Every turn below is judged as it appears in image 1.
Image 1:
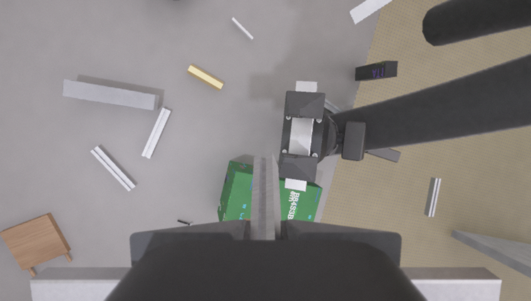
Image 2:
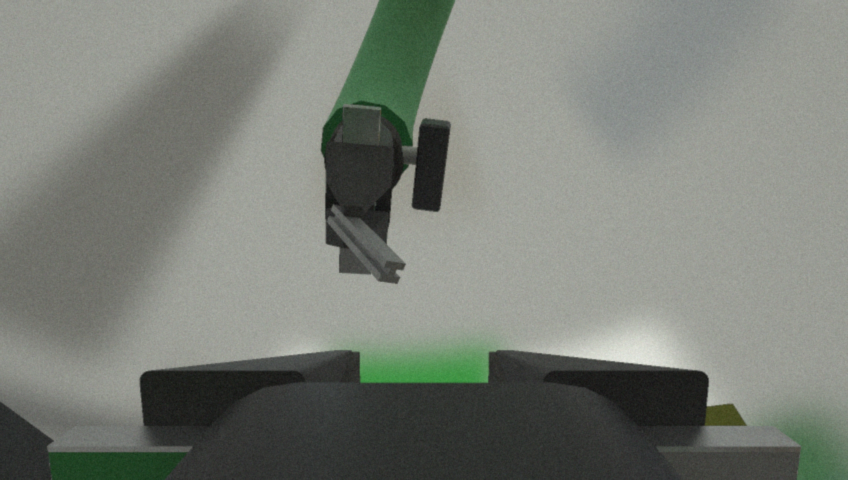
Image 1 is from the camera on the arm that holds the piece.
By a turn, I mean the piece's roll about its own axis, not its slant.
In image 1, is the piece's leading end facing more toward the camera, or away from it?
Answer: Away
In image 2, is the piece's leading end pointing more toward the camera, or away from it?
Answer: Toward
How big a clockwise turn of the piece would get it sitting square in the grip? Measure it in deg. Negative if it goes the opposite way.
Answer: 19
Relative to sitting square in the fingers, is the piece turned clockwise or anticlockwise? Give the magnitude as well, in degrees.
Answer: 19° anticlockwise
